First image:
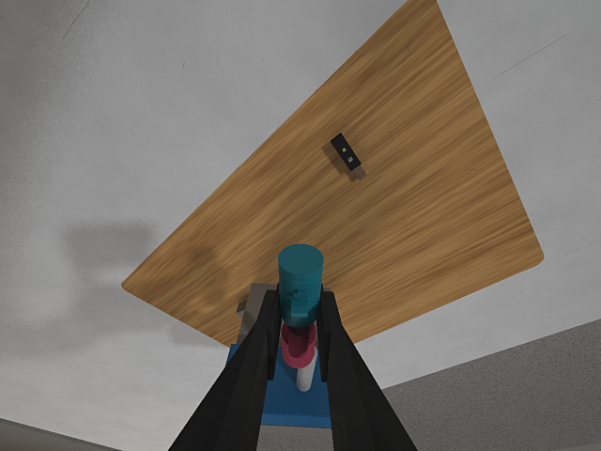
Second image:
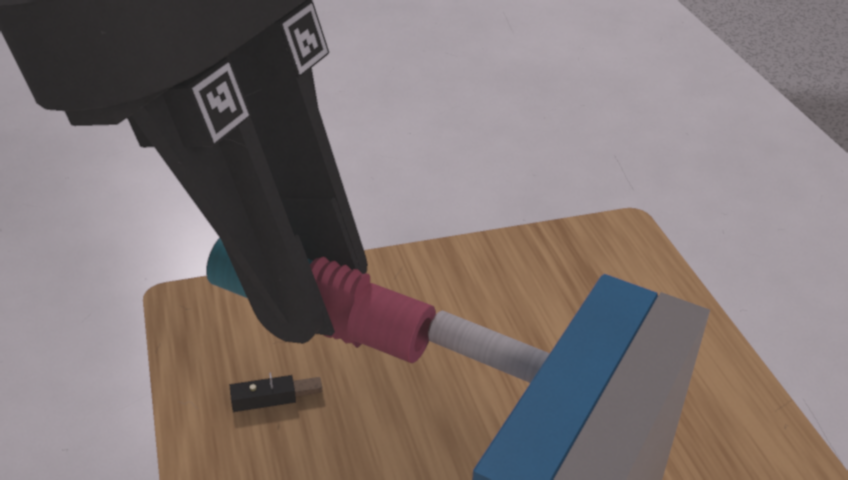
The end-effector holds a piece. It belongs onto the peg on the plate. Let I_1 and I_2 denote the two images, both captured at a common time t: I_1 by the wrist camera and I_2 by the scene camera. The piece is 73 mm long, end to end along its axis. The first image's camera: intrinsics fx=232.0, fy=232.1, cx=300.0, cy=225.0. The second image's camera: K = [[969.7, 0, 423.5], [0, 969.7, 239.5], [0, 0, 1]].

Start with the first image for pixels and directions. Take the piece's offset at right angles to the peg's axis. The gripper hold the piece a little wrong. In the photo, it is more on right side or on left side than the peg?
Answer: Left side

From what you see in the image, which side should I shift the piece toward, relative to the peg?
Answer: The right

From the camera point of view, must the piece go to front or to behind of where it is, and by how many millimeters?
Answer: To behind, 1.9 mm

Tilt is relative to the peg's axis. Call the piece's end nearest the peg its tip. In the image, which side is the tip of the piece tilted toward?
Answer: Right

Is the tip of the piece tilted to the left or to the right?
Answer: The tip is tilted to the right.

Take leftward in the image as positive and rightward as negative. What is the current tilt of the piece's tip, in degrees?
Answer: -3°
